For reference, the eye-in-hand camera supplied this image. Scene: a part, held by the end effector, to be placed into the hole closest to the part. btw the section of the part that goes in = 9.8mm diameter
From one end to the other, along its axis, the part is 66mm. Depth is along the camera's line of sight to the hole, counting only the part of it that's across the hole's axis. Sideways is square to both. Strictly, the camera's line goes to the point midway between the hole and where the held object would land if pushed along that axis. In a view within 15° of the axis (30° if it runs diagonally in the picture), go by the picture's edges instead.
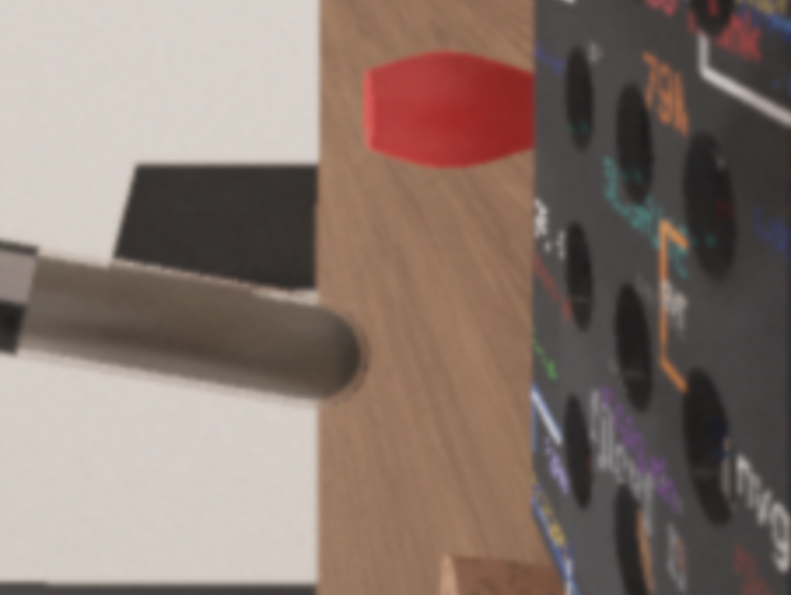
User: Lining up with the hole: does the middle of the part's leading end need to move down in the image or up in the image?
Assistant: Up
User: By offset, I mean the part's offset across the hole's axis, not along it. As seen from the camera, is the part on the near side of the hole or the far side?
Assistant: far
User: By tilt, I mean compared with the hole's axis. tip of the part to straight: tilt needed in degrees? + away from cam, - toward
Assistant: -7°
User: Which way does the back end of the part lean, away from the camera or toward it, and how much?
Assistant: Toward the camera, 7 degrees.
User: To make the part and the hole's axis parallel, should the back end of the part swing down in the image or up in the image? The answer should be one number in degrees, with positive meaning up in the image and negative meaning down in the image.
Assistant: -9
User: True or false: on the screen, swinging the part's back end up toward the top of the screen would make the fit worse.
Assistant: True
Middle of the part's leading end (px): (367, 362)
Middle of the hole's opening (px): (632, 347)
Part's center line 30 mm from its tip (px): (53, 305)
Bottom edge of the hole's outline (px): (640, 414)
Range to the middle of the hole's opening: 13.7 cm
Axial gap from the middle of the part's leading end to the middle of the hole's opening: 24.1 mm
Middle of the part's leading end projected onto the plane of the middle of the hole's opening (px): (623, 363)
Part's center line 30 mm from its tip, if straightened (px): (48, 361)
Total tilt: 11 degrees
